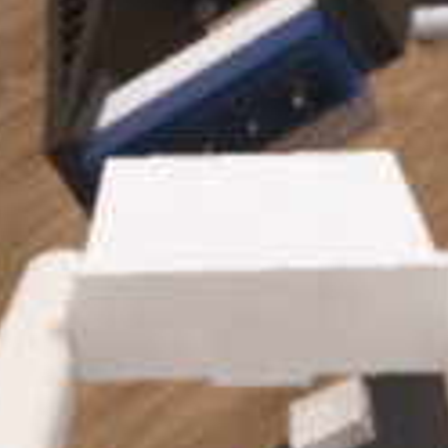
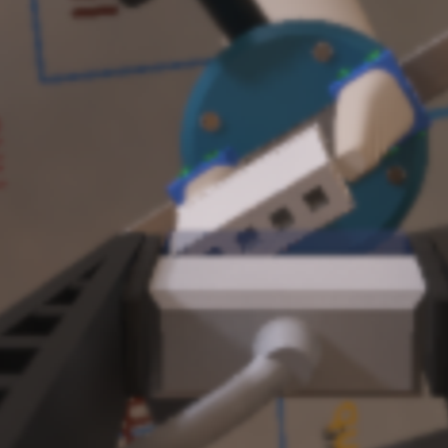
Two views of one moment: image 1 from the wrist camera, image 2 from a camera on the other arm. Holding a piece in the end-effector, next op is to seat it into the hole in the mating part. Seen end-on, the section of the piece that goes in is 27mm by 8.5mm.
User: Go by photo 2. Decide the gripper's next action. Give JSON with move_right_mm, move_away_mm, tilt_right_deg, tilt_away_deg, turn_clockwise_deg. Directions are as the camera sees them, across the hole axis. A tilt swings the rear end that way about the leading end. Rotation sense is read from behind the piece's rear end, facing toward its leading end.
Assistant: {"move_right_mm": 3.4, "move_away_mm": 0.6, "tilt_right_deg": 3, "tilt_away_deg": 0, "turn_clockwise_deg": -31}
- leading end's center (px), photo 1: [250, 196]
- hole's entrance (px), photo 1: [230, 145]
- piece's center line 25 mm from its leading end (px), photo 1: [261, 314]
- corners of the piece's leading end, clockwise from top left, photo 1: [107, 158], [390, 150], [389, 233], [111, 240]
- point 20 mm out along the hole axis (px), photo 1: [224, 217]
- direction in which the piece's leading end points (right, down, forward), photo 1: [-0.03, -0.26, 0.96]
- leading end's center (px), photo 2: [264, 229]
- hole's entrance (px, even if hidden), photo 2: [287, 275]
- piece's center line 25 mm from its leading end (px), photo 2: [259, 190]
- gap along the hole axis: 20.4 mm
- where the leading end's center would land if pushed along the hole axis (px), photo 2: [262, 270]
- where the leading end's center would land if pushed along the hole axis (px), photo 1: [252, 125]
